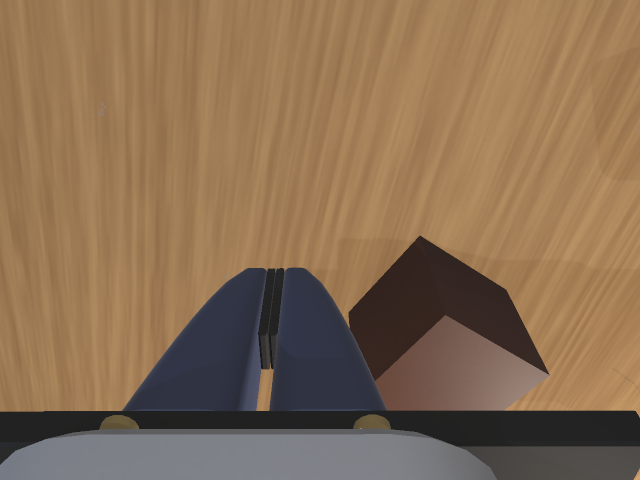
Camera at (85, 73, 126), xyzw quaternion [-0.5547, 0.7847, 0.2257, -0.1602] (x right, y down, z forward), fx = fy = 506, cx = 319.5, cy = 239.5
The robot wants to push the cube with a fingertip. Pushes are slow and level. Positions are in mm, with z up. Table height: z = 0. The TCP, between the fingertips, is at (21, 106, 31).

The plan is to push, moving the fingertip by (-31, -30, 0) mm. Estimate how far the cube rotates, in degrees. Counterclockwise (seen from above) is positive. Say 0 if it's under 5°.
-21
